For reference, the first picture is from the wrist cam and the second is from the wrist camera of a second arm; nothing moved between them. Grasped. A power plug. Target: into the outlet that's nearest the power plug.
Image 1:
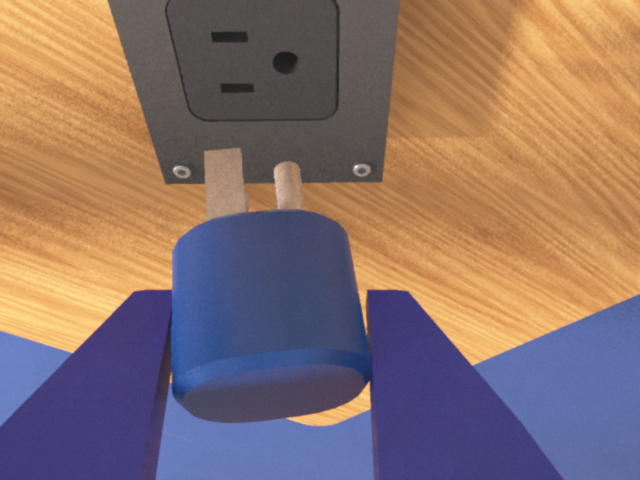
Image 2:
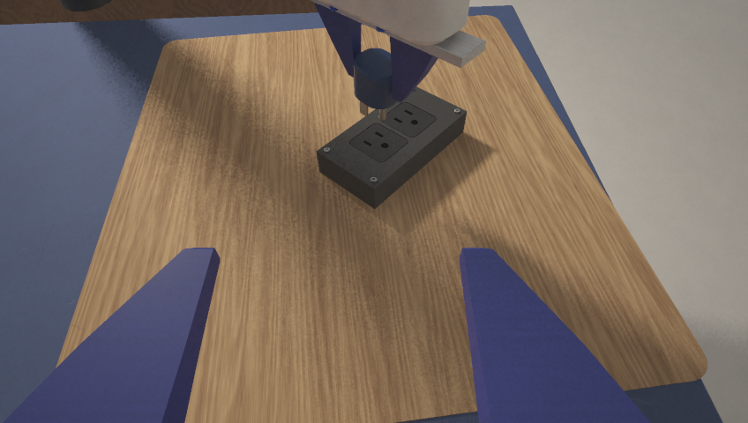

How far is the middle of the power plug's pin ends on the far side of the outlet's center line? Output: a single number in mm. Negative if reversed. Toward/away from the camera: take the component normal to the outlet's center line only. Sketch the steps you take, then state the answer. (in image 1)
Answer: Image 1: leading end at (255, 171), outlet at (258, 63)
Image 2: leading end at (376, 113), outlet at (378, 141)
Let g be the gap along the axis, d the offset away from image 1's camera, and s the offset to the right in image 1
s ≈ 1.4 mm
In image 1 it looks 19.1 mm out along the axis: 0.59 g + 0.81 d - 0.01 s = 19.1
In image 2 it looks 19.0 mm out along the axis: 0.75 g - 0.41 d - 0.52 s = 19.0
Solving: g = 28.0 mm, d = 3.2 mm
=> +3.2

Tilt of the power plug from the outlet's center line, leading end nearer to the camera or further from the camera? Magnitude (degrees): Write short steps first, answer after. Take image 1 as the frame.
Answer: If it were straight, the power plug would be seen about 46° from end-on
It's seen about 50° from end-on
Its back end leans 50 - 46 = 4° further from the camera, so its leading end points nearer to the camera
=> 4° nearer

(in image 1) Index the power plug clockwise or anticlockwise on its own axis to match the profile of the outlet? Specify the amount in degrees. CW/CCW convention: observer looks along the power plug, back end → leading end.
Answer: 1° anticlockwise

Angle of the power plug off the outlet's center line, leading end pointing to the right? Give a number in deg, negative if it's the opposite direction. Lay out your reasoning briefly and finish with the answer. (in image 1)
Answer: Leading end at (255, 171)
30 mm back along its center line: (268, 316)
If it were straight, that would be at (242, 310)
The difference has a component of 26.9 px to the right
At about 6.41 px/mm, that's 26.9 / 6.41 = 4.2 mm
Its back end leans asin(4.2 / 30) = 8° that way, so its leading end points to the left
=> -8
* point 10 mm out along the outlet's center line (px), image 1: (254, 94)
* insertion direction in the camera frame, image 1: [0.00, -0.79, 0.61]
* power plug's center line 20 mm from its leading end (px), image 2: (376, 91)
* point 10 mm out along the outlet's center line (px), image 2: (378, 131)
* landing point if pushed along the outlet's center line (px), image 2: (376, 144)
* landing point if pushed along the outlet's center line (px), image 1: (263, 76)
